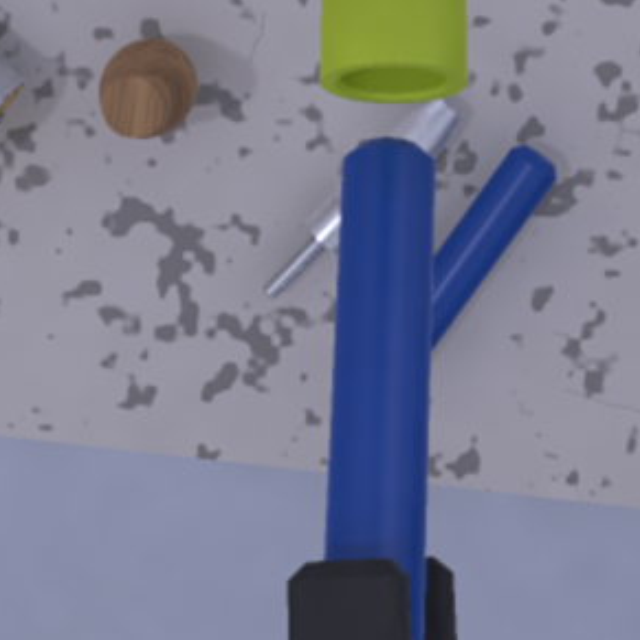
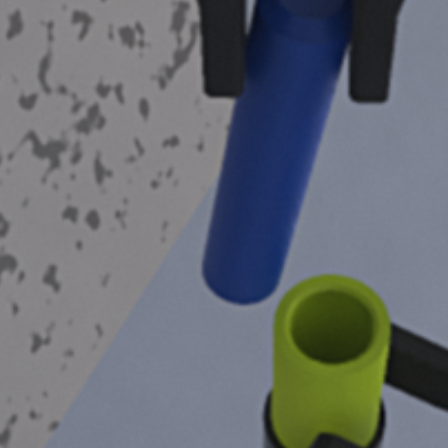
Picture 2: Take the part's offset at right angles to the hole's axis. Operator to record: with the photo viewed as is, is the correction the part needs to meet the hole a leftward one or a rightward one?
Rightward
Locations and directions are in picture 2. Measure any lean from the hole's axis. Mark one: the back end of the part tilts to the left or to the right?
right
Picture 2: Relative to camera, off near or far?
Far
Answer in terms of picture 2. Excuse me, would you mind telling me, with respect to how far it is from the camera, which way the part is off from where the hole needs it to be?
Too far from the camera
